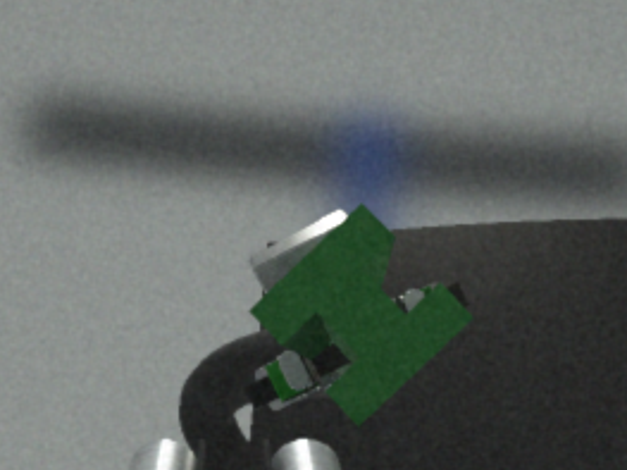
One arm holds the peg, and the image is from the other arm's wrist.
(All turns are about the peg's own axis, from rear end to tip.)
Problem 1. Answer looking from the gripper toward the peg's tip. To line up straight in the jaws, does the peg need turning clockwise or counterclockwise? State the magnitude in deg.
counterclockwise, 17 degrees
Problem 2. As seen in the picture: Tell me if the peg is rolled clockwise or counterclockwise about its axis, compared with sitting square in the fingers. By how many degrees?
counterclockwise, 17 degrees
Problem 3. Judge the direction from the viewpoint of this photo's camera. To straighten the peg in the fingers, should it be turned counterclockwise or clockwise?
clockwise
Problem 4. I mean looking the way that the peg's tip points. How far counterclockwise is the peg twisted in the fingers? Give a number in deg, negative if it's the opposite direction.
-17
